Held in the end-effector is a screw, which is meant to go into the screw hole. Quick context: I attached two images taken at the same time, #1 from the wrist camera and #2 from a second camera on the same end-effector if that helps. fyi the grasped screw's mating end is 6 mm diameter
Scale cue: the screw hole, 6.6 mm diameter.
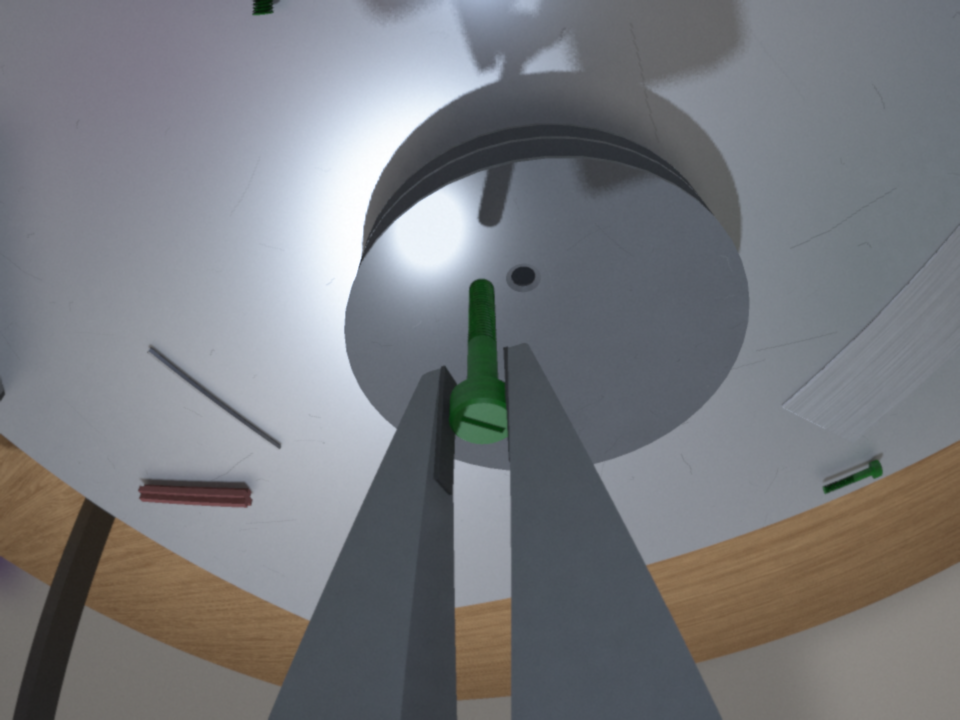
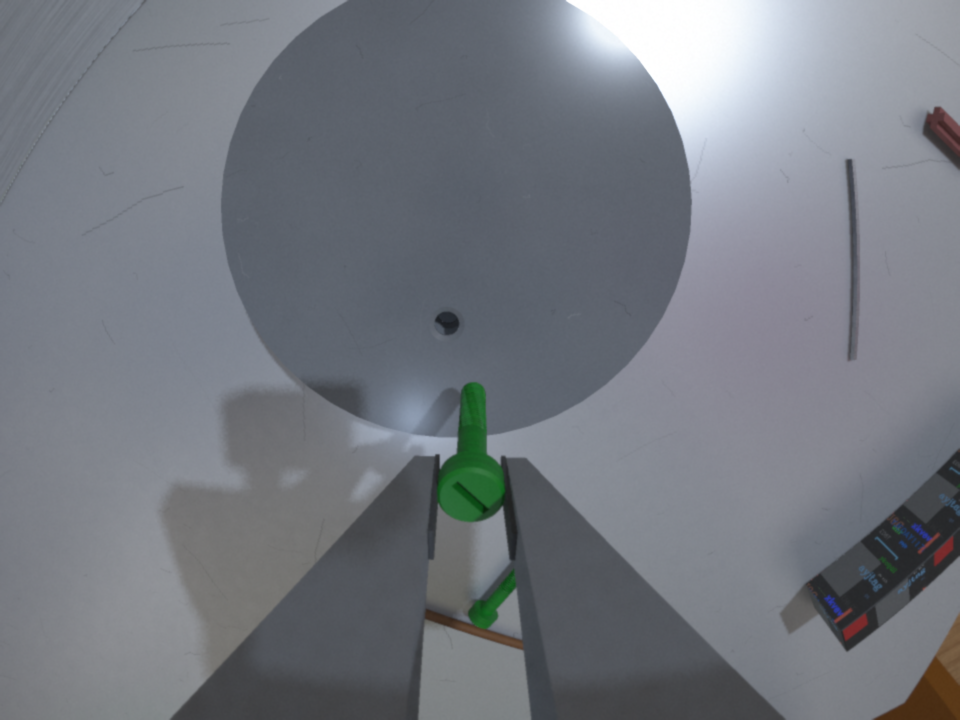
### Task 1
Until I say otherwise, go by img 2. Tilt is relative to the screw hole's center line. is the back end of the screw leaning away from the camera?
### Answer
yes

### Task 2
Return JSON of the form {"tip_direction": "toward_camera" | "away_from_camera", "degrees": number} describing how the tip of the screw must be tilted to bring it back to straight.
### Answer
{"tip_direction": "away_from_camera", "degrees": 3}

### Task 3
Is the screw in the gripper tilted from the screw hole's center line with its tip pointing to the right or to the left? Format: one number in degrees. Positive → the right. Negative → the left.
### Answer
1

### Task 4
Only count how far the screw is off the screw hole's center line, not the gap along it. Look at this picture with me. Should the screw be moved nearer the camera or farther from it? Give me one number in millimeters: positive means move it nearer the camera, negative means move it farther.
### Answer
+12 mm

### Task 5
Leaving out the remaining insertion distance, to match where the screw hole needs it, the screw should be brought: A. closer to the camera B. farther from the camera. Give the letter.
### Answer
A
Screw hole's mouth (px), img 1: (523, 278)
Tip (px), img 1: (481, 288)
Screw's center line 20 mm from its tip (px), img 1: (482, 343)
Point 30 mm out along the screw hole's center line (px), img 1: (532, 356)
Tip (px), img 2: (473, 392)
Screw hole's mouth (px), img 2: (446, 324)
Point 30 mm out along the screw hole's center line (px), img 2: (442, 359)
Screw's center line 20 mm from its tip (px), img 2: (472, 434)
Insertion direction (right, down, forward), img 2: [-0.03, -0.30, 0.95]
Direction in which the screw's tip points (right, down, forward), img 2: [0.00, -0.36, 0.93]
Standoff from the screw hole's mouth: 17 mm
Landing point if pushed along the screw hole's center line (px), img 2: (472, 370)
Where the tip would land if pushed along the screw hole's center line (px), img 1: (481, 250)

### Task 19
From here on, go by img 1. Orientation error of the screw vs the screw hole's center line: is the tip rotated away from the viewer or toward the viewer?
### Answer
Away

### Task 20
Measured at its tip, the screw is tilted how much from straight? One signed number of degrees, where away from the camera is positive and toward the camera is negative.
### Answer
+4°
